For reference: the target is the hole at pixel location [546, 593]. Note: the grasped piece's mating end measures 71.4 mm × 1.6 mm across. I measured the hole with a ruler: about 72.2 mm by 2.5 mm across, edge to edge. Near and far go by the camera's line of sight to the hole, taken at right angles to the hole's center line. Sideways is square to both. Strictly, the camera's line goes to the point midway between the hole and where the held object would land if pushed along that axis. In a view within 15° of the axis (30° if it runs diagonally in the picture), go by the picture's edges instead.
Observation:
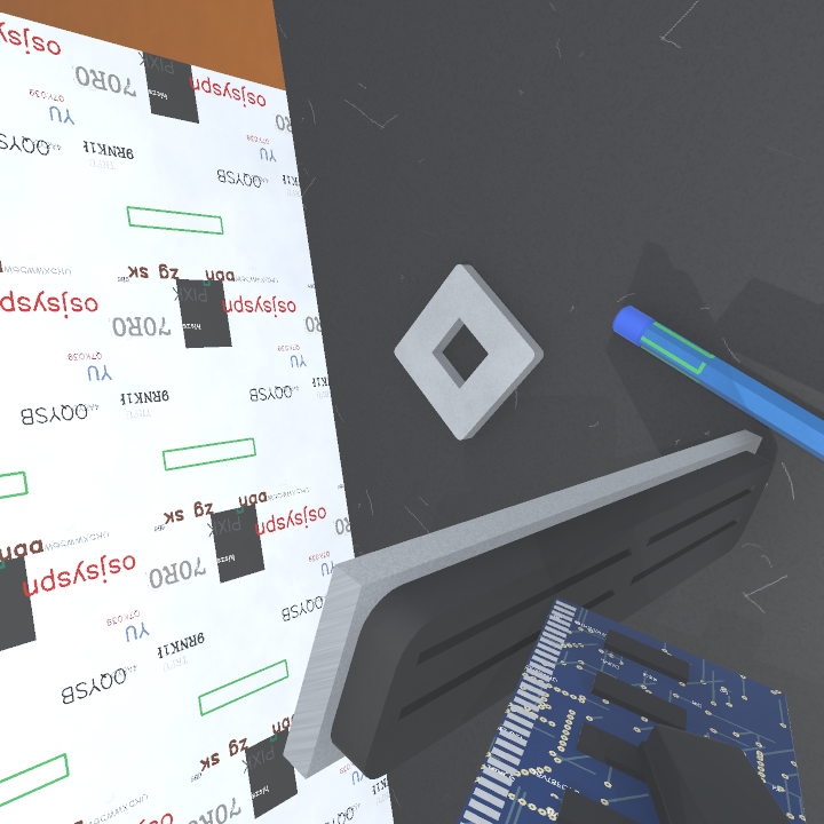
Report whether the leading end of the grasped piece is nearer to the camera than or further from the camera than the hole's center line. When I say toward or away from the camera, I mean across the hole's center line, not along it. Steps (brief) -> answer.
Leading end at (507, 708), hole at (546, 593)
Gap along the axis ≈ 14.8 mm
Pushed straight in, it lands at (429, 645)
Its miss has a component of 67.5 px nearer to the camera
Scale that way ≈ 2.29 px/mm
Offset = 67.5 / 2.29 = 29.5 mm
Final answer: nearer

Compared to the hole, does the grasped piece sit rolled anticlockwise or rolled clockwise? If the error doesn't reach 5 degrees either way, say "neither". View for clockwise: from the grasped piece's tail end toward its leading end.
neither

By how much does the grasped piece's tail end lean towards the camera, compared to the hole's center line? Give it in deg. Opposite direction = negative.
-17

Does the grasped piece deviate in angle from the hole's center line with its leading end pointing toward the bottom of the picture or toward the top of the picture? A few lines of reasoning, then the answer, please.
Leading end at (507, 708)
10 mm back along its center line: (576, 741)
If it were straight, that would be at (567, 756)
The difference has a component of 16.7 px toward the top of the picture
At about 7.75 px/mm, that's 16.7 / 7.75 = 2.2 mm
Its tail end leans asin(2.2 / 10) = 13° that way, so its leading end points toward the bottom of the picture
Final answer: down
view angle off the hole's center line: 71 degrees
